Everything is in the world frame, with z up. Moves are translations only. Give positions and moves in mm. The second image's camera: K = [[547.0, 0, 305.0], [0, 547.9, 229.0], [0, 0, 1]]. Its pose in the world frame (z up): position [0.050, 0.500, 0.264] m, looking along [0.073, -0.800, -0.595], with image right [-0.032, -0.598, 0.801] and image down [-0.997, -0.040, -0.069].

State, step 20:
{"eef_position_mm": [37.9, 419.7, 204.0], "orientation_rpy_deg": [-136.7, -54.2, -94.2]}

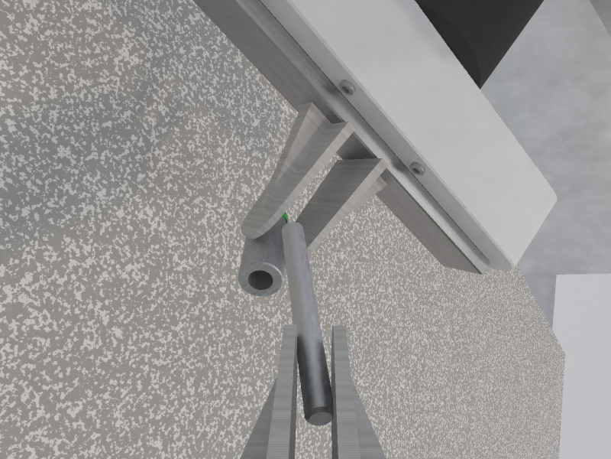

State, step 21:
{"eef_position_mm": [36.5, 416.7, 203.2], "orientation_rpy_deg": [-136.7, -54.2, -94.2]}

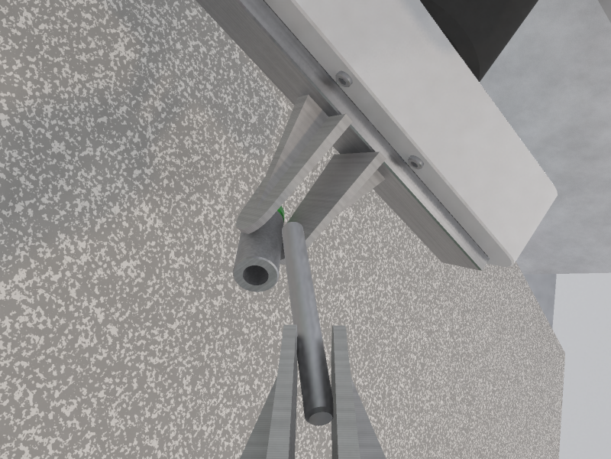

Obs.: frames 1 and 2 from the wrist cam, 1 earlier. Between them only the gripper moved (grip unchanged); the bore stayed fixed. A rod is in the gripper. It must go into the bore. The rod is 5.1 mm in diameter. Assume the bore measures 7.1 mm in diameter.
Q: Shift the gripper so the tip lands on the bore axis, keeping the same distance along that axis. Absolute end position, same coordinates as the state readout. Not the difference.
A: [19.0, 411.8, 185.4]
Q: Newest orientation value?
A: [-136.7, -54.2, -94.2]
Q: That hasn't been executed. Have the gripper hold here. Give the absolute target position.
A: [36.5, 416.7, 203.2]
